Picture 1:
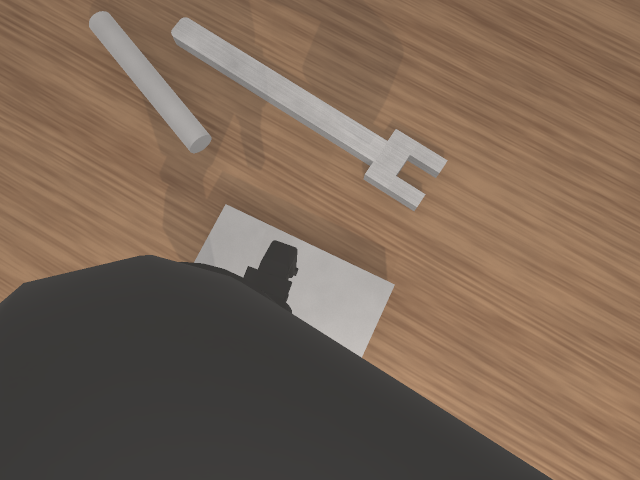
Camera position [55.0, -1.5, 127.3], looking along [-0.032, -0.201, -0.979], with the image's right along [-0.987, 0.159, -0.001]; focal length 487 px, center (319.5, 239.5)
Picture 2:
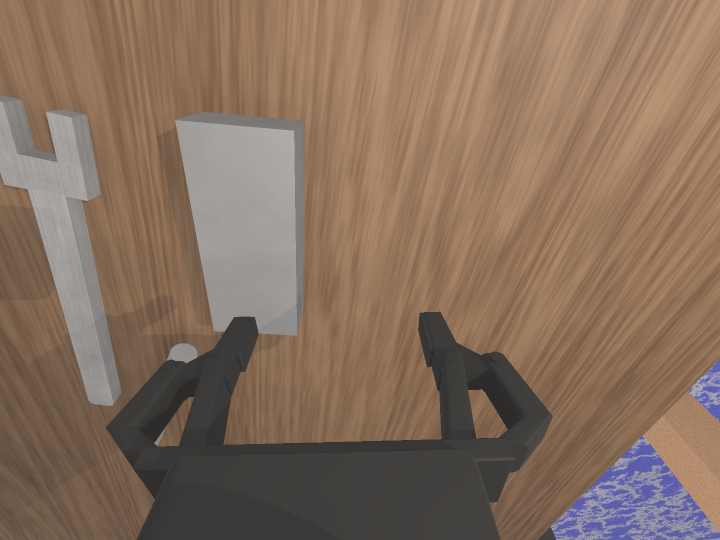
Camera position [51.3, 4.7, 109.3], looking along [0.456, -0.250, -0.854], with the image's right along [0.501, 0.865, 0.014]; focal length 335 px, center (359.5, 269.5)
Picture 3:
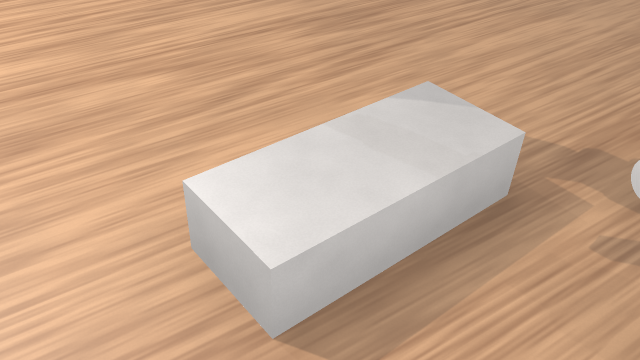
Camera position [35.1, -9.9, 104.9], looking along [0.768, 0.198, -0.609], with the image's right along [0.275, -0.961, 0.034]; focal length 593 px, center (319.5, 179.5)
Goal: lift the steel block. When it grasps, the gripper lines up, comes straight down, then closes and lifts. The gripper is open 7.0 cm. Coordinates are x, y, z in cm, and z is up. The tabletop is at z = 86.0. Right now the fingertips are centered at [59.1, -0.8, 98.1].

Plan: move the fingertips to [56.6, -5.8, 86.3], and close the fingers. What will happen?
A finger hits the steel block on the way in.

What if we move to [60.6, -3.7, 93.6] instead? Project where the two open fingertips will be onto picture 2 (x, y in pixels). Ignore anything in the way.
[253, 311] and [371, 308]

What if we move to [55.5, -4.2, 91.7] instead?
[196, 233] and [318, 230]

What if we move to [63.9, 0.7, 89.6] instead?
[346, 283] and [445, 280]

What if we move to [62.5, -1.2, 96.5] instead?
[299, 351] and [433, 348]
